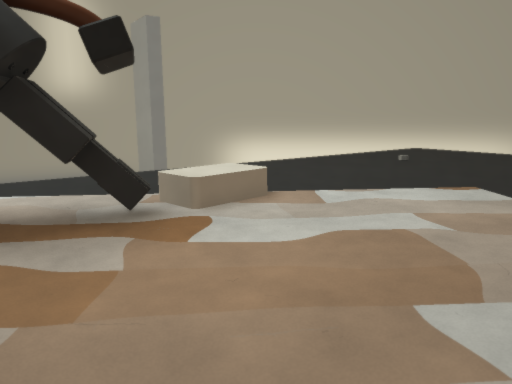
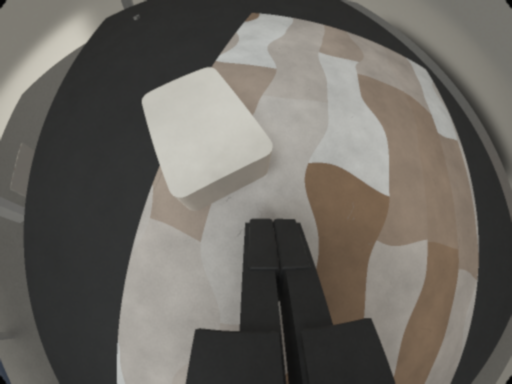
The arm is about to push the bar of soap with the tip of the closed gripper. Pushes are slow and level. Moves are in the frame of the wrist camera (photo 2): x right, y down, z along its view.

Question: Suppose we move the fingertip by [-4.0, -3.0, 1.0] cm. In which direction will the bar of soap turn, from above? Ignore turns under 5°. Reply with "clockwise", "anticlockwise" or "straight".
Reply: clockwise
